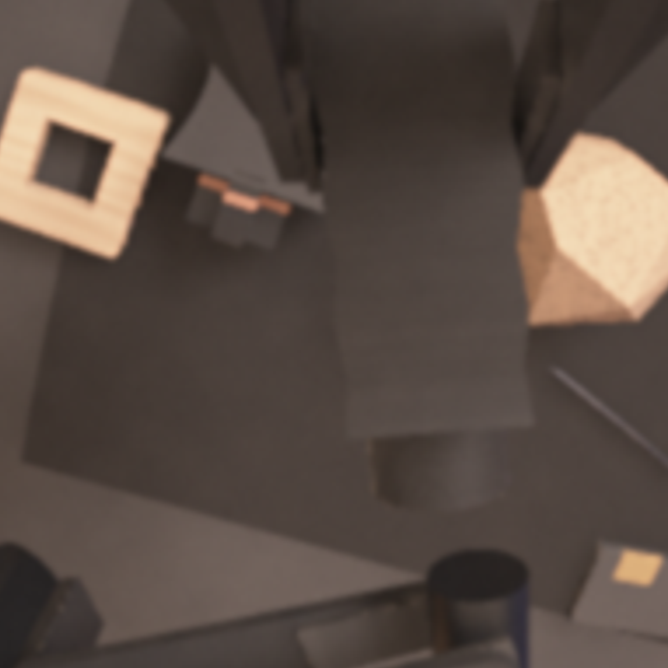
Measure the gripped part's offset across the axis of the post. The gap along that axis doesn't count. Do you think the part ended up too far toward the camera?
No

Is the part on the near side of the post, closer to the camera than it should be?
No

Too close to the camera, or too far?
Too far.

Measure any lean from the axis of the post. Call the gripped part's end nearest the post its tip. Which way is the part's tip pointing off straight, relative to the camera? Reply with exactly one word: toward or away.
toward

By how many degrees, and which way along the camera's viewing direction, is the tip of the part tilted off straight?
4° toward the camera

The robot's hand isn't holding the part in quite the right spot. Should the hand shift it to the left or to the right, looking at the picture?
It should shift it to the right.

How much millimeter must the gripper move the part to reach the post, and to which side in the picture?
5.3 mm to the right

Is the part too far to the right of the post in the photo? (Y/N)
N
